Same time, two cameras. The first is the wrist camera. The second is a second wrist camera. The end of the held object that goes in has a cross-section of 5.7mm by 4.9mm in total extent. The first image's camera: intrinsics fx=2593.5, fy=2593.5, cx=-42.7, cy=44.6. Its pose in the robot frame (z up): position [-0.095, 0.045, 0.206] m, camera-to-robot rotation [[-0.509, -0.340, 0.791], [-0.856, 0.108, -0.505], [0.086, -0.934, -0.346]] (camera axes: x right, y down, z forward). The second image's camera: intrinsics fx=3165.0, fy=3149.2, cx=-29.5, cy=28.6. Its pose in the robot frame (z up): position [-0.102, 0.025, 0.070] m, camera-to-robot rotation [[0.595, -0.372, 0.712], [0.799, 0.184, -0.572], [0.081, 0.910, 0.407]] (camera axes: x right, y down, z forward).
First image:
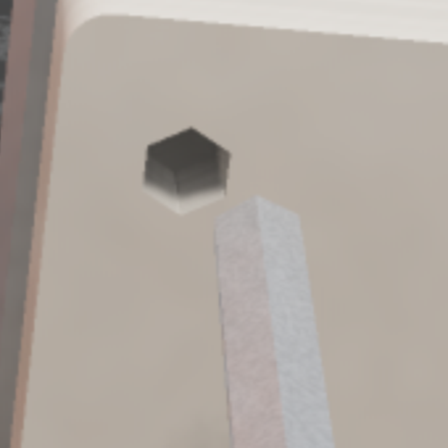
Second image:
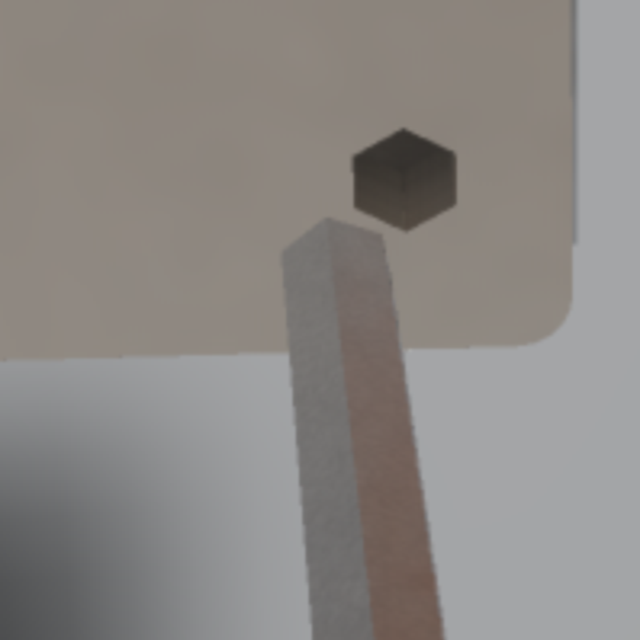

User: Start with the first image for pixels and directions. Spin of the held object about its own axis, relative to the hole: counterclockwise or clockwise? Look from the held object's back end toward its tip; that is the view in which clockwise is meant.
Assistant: Counterclockwise
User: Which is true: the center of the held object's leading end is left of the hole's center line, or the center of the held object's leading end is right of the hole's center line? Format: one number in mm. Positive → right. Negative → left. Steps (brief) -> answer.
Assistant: Tip at [256, 235], hole at [186, 171]
Gap along the axis ≈ 8.8 mm
Pushed straight in, it lands at [244, 176]
Its miss has a component of 55.9 px right
Scale that way ≈ 16.2 px/mm
Offset = 55.9 / 16.2 = 3.5 mm
Answer: 3.5
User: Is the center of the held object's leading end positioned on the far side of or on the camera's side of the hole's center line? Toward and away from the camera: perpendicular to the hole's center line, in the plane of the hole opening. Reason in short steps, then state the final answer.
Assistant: The first image: tip at [256, 235], hole at [186, 171]
The second image: tip at [336, 265], hole at [404, 180]
Let g be the gap along the axis, d the offset away from the first image's camera, and s the offset to the right in the first image
s ≈ 3.4 mm
In the first image it looks 4.4 mm out along the axis: 0.4 g + 0.92 d - 0.02 s = 4.4
In the second image it looks 3.8 mm out along the axis: 0.46 g - 0.86 d + 0.21 s = 3.8
Solving: g = 8.7 mm, d = 1.1 mm
Answer: Far side
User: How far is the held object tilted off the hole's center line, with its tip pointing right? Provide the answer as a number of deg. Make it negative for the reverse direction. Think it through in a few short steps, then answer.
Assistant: Tip at [256, 235]
20 mm back along its center line: [276, 408]
If it were straight, that would be at [291, 396]
The difference has a component of 16.5 px left
At about 19.47 px/mm, that's 16.5 / 19.47 = 0.8 mm
Its back end leans asin(0.8 / 20) = 2° that way, so its tip points right
Answer: 2
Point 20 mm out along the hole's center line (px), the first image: [209, 314]
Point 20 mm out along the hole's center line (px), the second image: [422, 383]
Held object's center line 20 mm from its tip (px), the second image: [361, 475]
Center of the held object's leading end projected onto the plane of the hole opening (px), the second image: [333, 182]
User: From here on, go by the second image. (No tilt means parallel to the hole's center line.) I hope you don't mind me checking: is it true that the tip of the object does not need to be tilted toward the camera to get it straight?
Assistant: No
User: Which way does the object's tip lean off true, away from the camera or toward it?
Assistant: Away
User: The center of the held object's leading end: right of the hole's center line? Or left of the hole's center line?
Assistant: Left
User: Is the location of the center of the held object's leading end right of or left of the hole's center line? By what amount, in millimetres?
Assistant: 3.6 mm left
